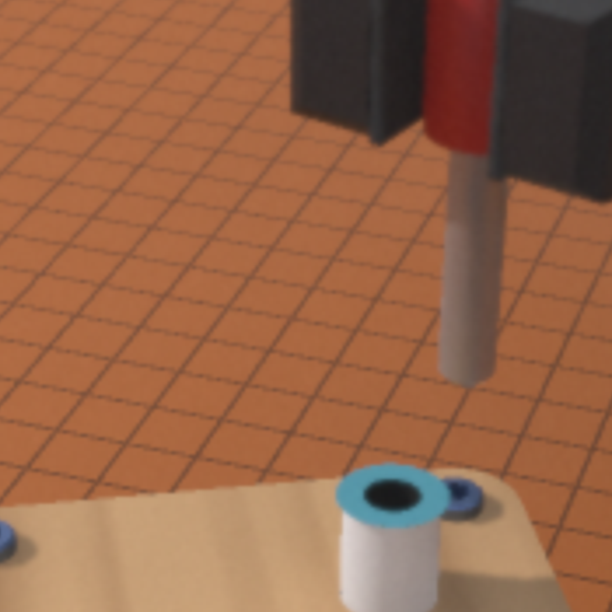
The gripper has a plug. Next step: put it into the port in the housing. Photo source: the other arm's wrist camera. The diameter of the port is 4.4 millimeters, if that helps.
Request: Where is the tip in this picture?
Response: (466, 375)
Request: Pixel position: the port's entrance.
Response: (392, 495)
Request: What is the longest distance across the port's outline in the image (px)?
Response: 60 px
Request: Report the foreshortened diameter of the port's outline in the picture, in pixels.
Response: 33 px
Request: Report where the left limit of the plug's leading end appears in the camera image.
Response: (446, 374)
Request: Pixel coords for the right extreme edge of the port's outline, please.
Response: (422, 497)
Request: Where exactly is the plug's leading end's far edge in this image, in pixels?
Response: (466, 365)
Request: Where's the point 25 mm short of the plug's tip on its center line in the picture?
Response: (488, 23)
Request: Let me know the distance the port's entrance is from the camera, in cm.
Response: 15.9 cm
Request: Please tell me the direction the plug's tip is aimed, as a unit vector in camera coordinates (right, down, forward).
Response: [-0.04, 0.77, 0.63]
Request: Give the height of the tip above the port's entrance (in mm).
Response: 12.2 mm
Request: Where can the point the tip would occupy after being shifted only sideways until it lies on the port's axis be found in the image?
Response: (398, 350)
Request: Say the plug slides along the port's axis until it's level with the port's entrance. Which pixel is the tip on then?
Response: (457, 521)
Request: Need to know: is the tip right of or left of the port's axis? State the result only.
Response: Right
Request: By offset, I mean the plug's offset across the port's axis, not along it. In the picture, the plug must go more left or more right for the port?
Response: More left
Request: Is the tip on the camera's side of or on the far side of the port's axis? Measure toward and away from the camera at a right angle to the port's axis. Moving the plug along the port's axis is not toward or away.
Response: Camera's side
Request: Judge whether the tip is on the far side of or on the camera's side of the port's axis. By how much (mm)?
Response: Camera's side, 3.0 mm
